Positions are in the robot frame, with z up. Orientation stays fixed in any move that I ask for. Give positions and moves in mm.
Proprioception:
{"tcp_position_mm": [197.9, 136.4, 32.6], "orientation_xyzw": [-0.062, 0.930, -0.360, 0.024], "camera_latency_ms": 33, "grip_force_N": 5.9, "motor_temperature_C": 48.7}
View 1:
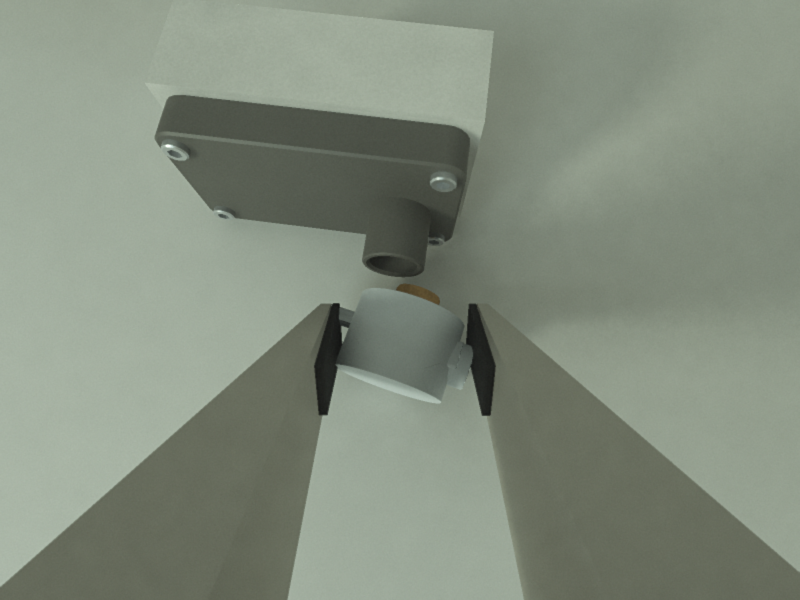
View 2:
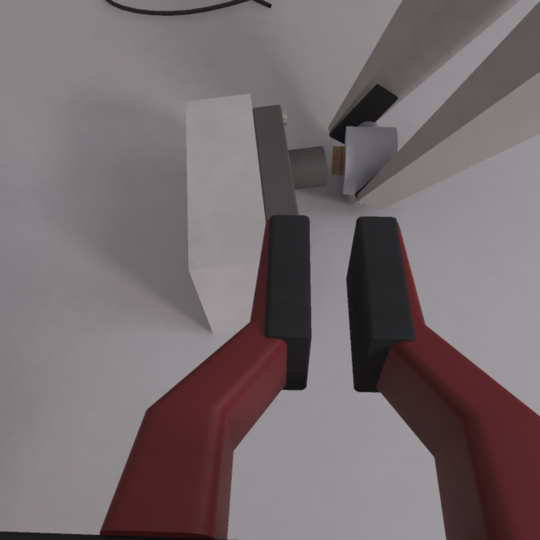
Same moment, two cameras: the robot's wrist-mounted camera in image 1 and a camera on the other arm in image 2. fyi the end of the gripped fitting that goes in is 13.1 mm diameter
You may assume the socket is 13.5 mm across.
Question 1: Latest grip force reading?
5.9 N
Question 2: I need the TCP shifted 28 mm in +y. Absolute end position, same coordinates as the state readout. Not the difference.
[197.9, 164.4, 32.6]
